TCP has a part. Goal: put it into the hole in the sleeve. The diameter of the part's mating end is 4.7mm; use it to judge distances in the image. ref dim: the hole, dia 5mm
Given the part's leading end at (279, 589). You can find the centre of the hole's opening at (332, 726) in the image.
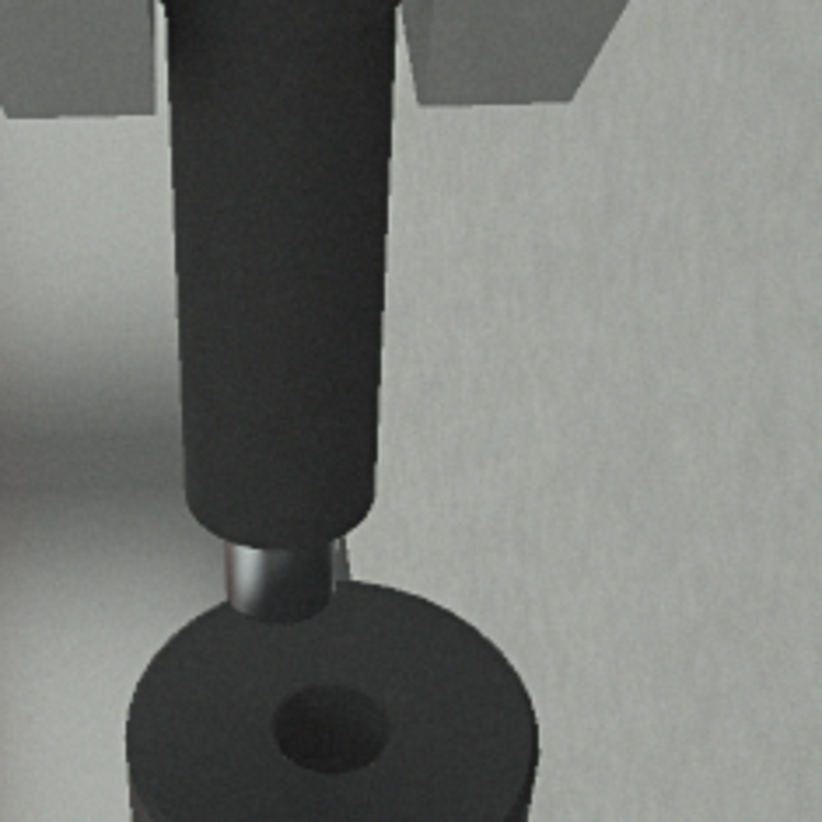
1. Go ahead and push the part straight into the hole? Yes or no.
No. Tilt the part's tail end 6° toward the viewer, pivoting on its tip. Move the part 2 mm to the right and 2 mm toward the viewer. Then slide it straight in.

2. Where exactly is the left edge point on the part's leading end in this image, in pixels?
(224, 587)

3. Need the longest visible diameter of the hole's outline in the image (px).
114

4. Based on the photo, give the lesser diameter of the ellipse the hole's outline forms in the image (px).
89

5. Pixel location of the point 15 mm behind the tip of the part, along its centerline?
(280, 283)

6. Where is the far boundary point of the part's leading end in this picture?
(281, 552)

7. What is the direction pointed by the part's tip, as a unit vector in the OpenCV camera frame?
[0.02, 0.69, 0.72]

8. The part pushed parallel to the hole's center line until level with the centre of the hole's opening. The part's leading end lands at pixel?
(277, 684)

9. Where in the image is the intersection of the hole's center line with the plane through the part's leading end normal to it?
(337, 631)
